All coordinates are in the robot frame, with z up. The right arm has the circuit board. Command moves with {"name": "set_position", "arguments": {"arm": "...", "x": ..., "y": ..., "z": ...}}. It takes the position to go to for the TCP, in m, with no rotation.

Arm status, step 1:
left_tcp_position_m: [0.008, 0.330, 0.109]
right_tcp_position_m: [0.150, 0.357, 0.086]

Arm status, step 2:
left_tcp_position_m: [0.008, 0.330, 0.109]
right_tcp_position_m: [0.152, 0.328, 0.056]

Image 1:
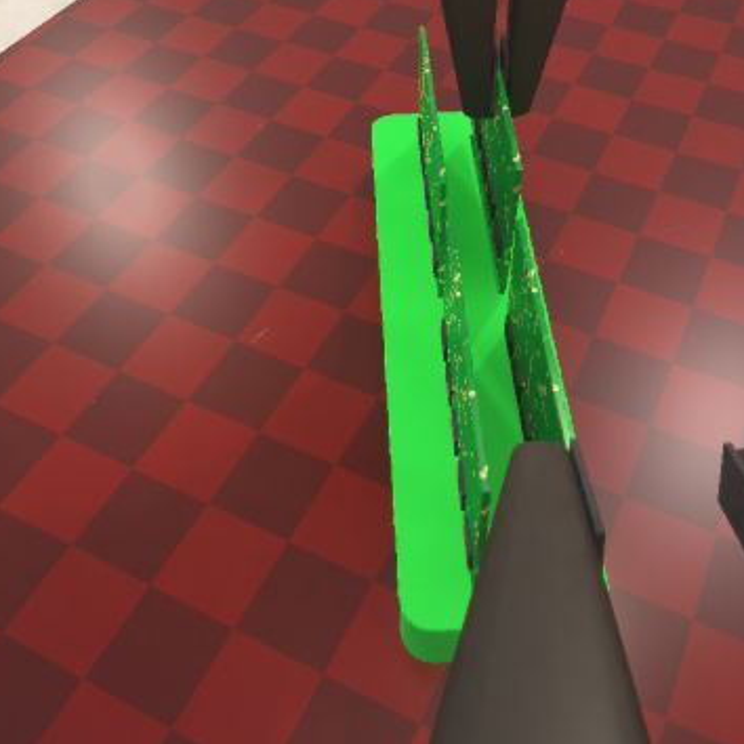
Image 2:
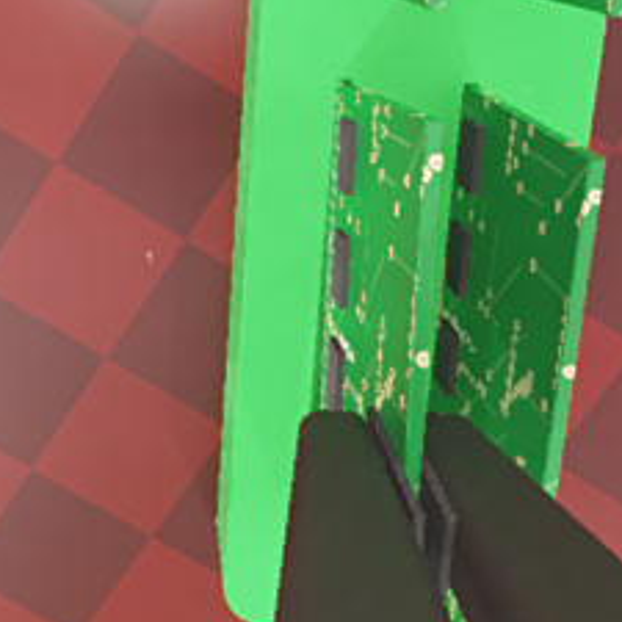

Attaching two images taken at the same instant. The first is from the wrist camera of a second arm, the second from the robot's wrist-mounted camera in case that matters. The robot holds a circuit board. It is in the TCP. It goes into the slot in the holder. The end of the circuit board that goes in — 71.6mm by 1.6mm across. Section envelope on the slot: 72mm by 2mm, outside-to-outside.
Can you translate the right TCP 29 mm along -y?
{"name": "set_position", "arguments": {"arm": "right", "x": 0.152, "y": 0.299, "z": 0.056}}
